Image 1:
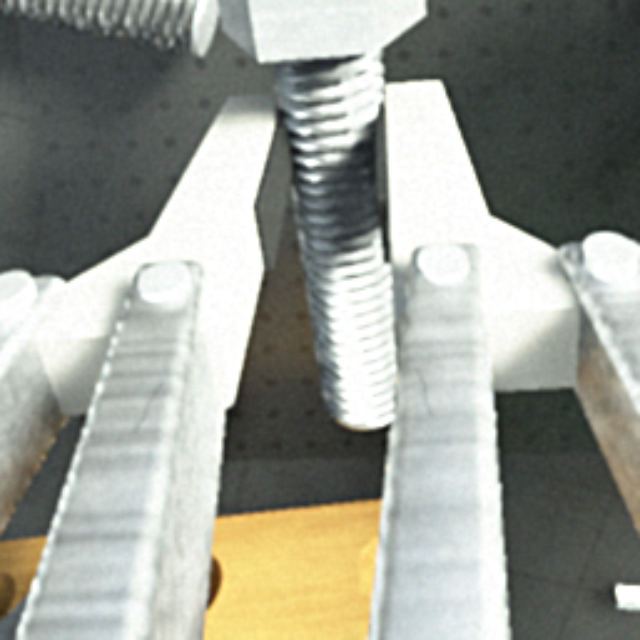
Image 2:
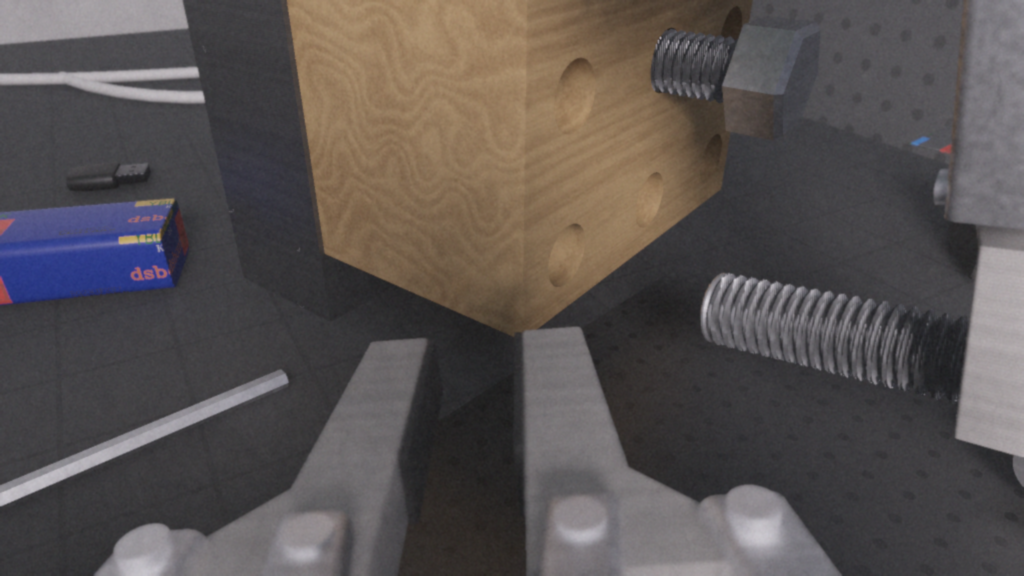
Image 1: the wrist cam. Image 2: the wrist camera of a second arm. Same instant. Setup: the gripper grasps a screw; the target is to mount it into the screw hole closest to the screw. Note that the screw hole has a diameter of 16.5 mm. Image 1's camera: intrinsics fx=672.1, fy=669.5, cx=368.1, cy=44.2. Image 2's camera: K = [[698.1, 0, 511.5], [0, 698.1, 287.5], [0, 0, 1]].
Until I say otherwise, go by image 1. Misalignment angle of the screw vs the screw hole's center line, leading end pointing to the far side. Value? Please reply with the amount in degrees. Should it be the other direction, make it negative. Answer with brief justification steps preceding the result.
If it were straight, the screw would be seen about 52° from end-on
It's seen about 41° from end-on
Its rear end leans 52 - 41 = 11° to the near side, so its leading end points to the far side
Answer: 11
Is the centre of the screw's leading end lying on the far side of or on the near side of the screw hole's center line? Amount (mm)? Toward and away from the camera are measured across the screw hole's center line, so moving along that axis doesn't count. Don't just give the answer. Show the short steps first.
Image 1: leading end at (366, 392), screw hole at (398, 567)
Image 2: leading end at (716, 307), screw hole at (567, 255)
Let g be the gap along the axis, d the offset away from image 1's camera, and s the offset to the right in image 1
s ≈ 0.1 mm
In image 1 it looks 25.6 mm out along the axis: 0.66 g + 0.75 d = 25.6
In image 2 it looks 0.0 mm across the axis (down is positive): 0.75 d + 0.66 s = 0.0
Solving: g = 38.9 mm, d = -0.1 mm
Answer: 0.1 mm to the near side
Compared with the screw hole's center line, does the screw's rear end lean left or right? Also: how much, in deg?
3° right
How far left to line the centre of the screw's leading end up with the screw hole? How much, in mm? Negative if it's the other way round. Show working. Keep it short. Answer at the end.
Leading end at (366, 392), screw hole at (398, 567)
Gap along the axis ≈ 39.0 mm
Pushed straight in, it lands at (398, 567)
Its miss has a component of 0.3 px right
Scale that way ≈ 5.24 px/mm
Offset = 0.3 / 5.24 = 0.1 mm
Answer: 0.1
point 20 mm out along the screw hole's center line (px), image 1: (382, 480)
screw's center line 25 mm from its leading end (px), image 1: (353, 283)
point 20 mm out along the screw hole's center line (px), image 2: (639, 280)
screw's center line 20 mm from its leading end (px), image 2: (809, 327)
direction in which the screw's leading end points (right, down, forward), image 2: [-0.73, -0.18, 0.66]
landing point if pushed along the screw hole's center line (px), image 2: (567, 255)
